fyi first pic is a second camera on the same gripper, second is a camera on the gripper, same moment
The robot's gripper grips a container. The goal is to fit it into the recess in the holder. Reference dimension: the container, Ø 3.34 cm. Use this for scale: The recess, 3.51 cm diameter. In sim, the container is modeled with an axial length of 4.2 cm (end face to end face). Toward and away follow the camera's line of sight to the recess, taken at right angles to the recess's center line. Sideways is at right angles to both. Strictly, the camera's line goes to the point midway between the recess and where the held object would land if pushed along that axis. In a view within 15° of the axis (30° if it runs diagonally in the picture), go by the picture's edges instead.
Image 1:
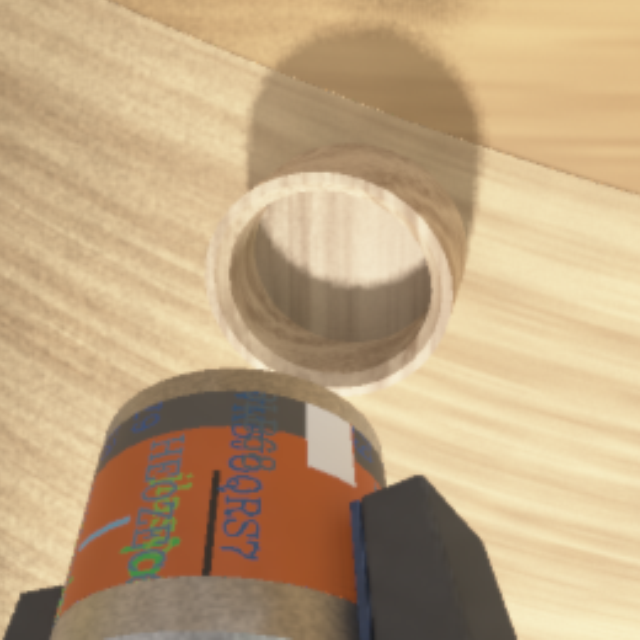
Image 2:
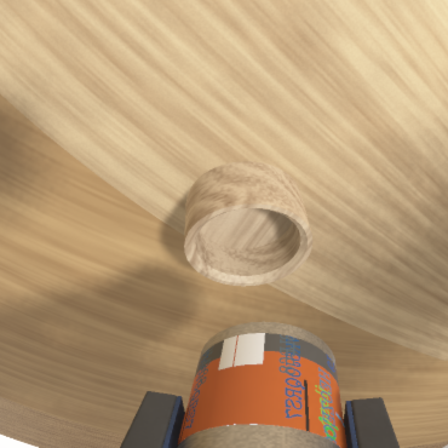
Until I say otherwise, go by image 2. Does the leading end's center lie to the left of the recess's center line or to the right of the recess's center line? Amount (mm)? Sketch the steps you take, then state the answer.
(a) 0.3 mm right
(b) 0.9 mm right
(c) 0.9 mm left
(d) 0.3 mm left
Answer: Leading end at x=267, y=363, recess at x=249, y=249
Gap along the axis ≈ 46.5 mm
Pushed straight in, it lands at x=250, y=238
Its miss has a component of 2.9 px to the right
Scale that way ≈ 3.08 px/mm
Offset = 2.9 / 3.08 = 0.9 mm
Answer: b

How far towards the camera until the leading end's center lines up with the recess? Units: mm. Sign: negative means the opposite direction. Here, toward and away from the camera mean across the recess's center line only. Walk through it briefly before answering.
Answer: Image 2: leading end at x=267, y=363, recess at x=249, y=249
Image 1: leading end at x=243, y=455, recess at x=324, y=289
Let g be the gap along the axis, d the offset away from image 2's camera, and s the offset to the right in image 2
s ≈ 0.9 mm
In image 2 it looks 31.4 mm out along the axis: 0.75 g + 0.66 d = 31.4
In image 1 it looks 4.5 mm across the axis (right is positive): -0.89 d - 0.46 s = 4.5
Solving: g = 46.7 mm, d = -5.5 mm
Answer: -5.5

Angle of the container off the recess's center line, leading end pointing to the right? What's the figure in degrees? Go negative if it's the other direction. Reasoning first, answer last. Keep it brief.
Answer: Leading end at x=267, y=363
20 mm back along its center line: x=264, y=421
If it were straight, that would be at x=278, y=432
The difference has a component of 12.3 px to the left
At about 4.58 px/mm, that's 12.3 / 4.58 = 2.7 mm
Its tail end leans asin(2.7 / 20) = 8° that way, so its leading end points to the right
Answer: 8

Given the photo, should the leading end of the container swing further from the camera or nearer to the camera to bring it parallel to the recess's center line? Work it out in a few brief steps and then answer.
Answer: If it were straight, the container would be seen about 64° from end-on
It's seen about 45° from end-on
Its tail end leans 64 - 45 = 19° nearer to the camera, so its leading end points further from the camera
Answer: Nearer
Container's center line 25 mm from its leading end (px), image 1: x=232, y=607
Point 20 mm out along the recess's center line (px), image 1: x=289, y=336
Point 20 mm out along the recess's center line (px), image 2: x=254, y=296
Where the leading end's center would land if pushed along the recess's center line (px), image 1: x=336, y=317

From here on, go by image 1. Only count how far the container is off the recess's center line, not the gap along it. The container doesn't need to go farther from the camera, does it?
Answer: No, it doesn't.
